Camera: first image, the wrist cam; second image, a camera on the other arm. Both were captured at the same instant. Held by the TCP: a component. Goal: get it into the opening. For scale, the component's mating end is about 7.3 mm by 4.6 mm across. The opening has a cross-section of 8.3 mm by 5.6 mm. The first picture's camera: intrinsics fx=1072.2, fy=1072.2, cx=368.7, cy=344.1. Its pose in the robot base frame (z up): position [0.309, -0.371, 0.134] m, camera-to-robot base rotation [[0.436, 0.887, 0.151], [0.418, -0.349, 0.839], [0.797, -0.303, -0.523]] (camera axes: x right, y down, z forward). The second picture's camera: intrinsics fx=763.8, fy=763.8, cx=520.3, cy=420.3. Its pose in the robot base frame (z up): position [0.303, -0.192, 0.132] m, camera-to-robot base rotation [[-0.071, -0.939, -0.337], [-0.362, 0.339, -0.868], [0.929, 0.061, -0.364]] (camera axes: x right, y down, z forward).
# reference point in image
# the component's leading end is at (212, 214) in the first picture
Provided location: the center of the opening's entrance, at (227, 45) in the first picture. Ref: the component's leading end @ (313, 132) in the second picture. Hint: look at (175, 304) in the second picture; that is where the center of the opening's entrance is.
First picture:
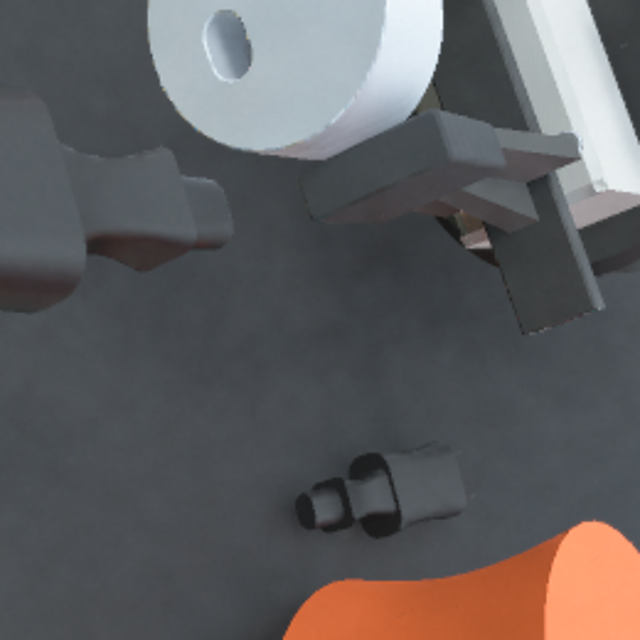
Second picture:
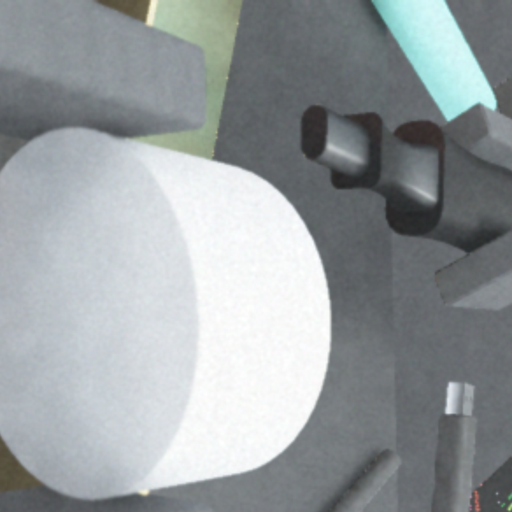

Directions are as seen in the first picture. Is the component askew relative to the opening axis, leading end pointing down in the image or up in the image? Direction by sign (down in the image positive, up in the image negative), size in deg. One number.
1
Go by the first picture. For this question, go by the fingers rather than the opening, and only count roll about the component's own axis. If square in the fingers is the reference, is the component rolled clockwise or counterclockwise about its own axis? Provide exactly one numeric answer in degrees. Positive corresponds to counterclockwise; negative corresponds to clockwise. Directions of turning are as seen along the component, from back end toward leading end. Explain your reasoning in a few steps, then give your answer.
Across its leading end, its midline runs from (202, 181) to (222, 248)
Square in the fingers, that would run from (213, 178) to (210, 250)
So it's rolled about 24° counterclockwise
=> 24
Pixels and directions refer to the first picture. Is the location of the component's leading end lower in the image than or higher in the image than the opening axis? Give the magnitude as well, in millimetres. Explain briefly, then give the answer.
Leading end at (212, 214), opening at (227, 45)
Gap along the axis ≈ 19.7 mm
Pushed straight in, it lands at (307, 217)
Its miss has a component of 156.5 px down in the image
Scale that way ≈ 8.54 px/mm
Offset = 156.5 / 8.54 = 18.3 mm
=> lower, 18.3 mm
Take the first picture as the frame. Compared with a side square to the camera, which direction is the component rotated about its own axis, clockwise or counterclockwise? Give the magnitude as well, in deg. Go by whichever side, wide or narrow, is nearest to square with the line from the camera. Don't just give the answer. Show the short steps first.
Across its leading end, its midline runs from (202, 181) to (222, 248)
Square to the camera, that would run from (214, 178) to (210, 250)
So it's rolled about 24° counterclockwise
=> counterclockwise, 24°
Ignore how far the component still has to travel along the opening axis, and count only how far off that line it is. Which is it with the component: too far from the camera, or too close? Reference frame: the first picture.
Too close to the camera, 14.4 mm.
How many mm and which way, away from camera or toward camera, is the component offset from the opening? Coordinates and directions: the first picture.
14.4 mm toward the camera.
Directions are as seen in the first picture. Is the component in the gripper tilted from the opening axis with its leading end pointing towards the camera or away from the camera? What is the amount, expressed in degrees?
towards, 4°
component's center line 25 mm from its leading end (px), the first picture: (20, 200)
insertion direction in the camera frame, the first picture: [0.44, -0.09, 0.89]
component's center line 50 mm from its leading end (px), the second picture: (484, 211)
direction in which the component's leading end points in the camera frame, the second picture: [-0.40, 0.04, -0.91]
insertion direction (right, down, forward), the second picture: [-0.45, 0.09, -0.89]
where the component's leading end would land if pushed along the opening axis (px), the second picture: (187, 87)
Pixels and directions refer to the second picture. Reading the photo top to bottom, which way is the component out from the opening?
Toward the top
